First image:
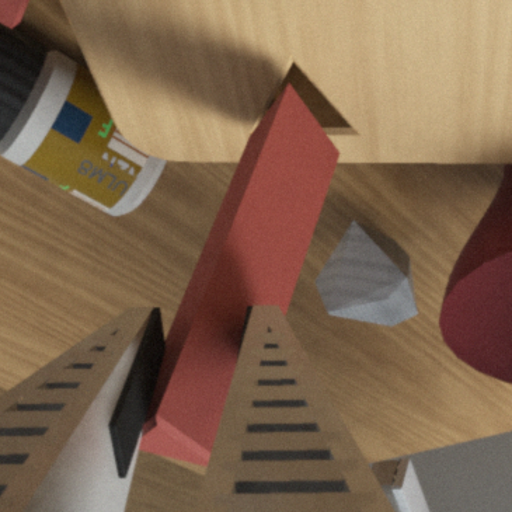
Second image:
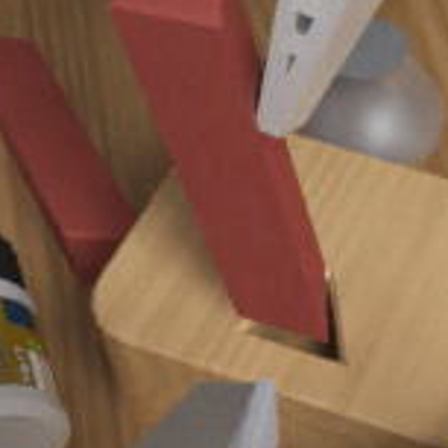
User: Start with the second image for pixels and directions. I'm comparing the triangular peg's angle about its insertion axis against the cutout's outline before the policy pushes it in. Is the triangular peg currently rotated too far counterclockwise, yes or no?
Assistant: No.
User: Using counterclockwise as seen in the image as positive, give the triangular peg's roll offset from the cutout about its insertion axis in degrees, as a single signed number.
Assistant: -5
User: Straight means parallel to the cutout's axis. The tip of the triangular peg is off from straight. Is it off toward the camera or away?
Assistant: toward
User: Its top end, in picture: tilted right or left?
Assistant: left
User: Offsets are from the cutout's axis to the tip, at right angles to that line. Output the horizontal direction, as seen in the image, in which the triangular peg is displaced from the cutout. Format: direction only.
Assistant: left
